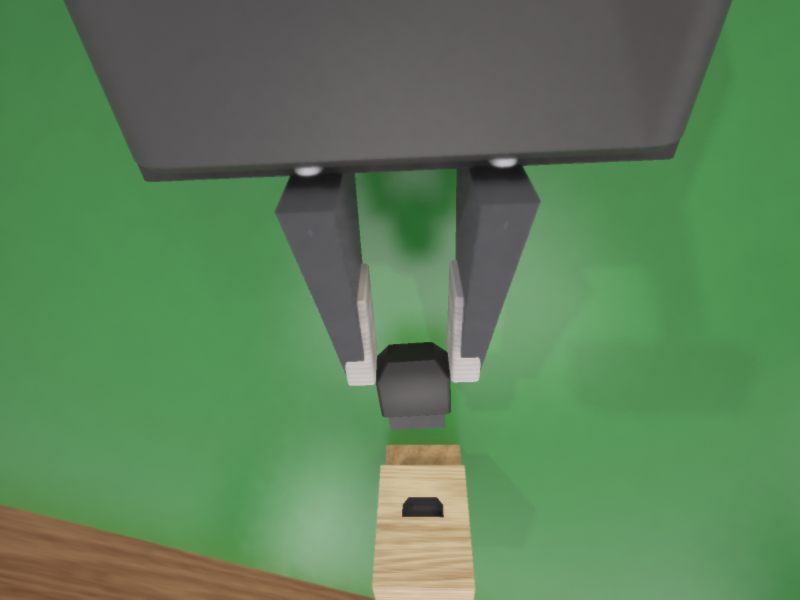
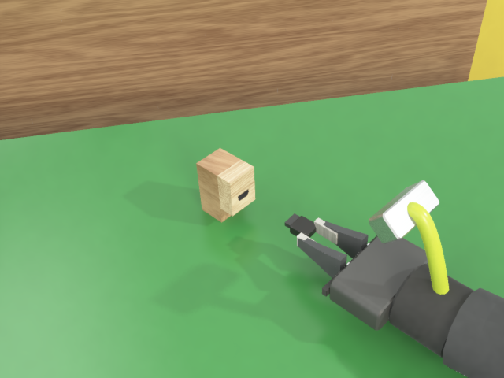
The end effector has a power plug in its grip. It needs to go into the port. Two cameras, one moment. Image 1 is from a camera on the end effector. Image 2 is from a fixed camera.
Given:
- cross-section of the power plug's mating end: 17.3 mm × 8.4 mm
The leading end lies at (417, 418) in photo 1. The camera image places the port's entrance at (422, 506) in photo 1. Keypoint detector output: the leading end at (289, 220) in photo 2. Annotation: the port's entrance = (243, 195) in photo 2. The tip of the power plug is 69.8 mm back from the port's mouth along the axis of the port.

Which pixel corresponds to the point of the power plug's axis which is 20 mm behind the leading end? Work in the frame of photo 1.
(413, 377)

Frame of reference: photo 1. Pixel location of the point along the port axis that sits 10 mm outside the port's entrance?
(422, 495)

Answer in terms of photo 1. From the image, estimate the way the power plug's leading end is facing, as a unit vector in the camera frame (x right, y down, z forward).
[0.09, 0.76, 0.64]

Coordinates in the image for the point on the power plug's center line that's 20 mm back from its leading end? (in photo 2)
(304, 228)

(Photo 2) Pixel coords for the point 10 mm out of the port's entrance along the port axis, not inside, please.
(249, 199)

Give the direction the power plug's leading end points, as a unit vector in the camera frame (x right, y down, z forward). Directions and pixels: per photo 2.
[-0.75, -0.41, 0.51]

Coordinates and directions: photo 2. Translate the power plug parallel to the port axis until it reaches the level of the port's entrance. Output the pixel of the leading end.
(243, 192)

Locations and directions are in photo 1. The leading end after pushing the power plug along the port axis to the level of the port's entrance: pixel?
(422, 515)

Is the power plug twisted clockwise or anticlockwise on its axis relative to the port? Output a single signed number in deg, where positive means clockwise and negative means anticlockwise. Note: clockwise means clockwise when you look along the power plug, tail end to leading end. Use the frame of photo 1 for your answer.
-2

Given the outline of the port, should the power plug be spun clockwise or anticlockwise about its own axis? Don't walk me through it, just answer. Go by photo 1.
clockwise

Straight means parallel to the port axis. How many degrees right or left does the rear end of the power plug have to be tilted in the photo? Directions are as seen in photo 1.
2° right.

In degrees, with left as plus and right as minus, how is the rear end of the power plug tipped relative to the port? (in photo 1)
+2°

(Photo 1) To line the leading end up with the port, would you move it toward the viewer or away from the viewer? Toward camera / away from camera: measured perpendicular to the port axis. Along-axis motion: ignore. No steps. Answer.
away

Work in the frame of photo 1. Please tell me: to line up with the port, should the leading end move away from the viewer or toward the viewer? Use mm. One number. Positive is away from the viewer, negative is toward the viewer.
3.7

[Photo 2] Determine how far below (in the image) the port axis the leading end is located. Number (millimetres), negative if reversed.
-2.4
